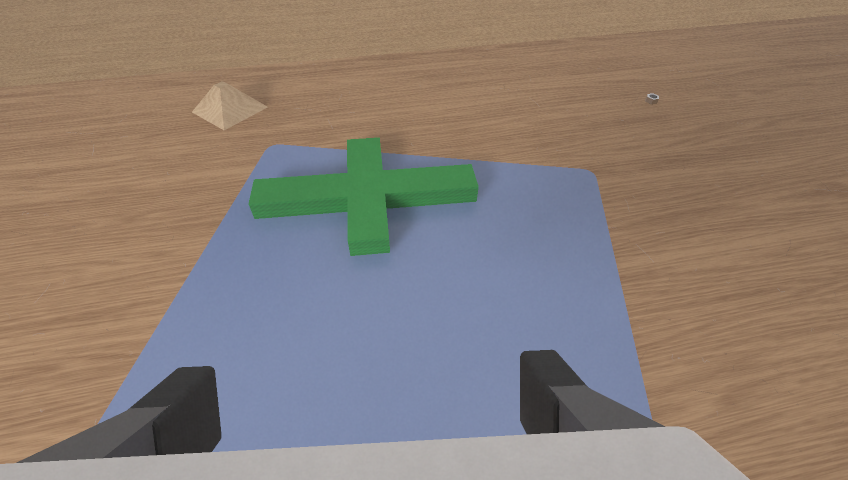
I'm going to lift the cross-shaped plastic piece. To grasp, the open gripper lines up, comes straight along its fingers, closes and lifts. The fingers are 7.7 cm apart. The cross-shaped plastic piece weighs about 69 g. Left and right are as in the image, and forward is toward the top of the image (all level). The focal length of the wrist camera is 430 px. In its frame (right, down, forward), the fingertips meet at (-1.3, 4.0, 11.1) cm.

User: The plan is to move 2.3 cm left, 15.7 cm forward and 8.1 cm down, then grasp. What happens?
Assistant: It's held firmly, and lifts cleanly.

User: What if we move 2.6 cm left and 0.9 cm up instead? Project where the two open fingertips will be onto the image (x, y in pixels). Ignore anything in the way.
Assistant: (93, 387) and (418, 371)

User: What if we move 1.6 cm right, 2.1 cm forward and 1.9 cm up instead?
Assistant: (282, 291) and (580, 279)

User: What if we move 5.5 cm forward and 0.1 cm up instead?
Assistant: (270, 241) and (496, 233)

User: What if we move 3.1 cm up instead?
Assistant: (165, 342) and (545, 325)

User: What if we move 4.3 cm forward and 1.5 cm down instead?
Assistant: (273, 297) and (494, 288)

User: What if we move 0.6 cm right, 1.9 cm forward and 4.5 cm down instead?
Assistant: (296, 399) and (507, 388)

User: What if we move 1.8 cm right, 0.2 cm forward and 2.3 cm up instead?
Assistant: (270, 352) and (616, 336)
